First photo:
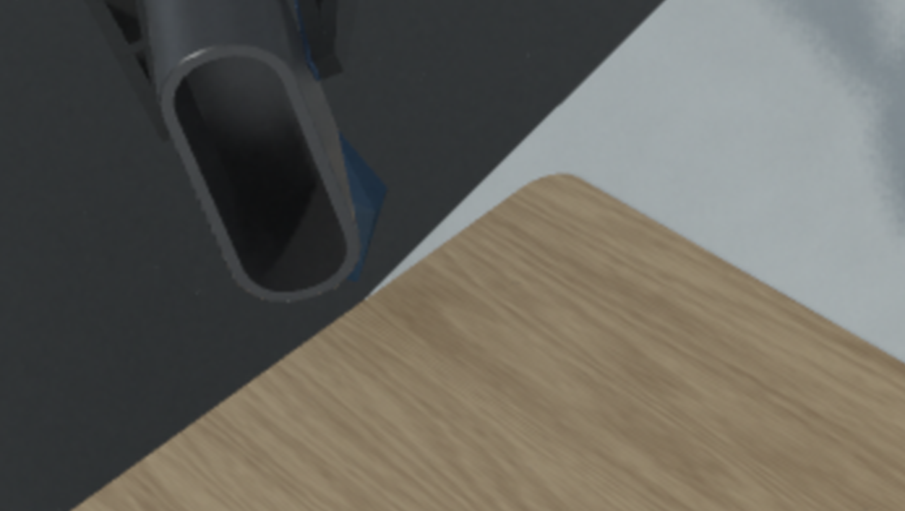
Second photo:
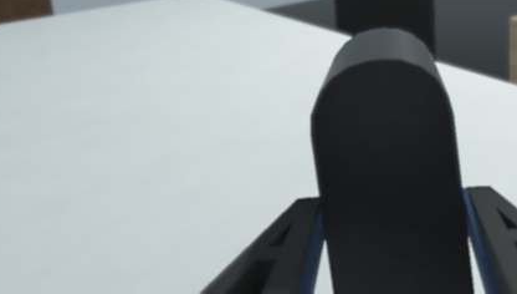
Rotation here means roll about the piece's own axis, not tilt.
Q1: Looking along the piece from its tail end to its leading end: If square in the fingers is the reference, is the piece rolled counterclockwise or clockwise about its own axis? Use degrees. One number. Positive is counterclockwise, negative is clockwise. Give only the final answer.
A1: 4.9

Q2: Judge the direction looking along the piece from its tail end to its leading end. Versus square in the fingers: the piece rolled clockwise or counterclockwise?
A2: counterclockwise
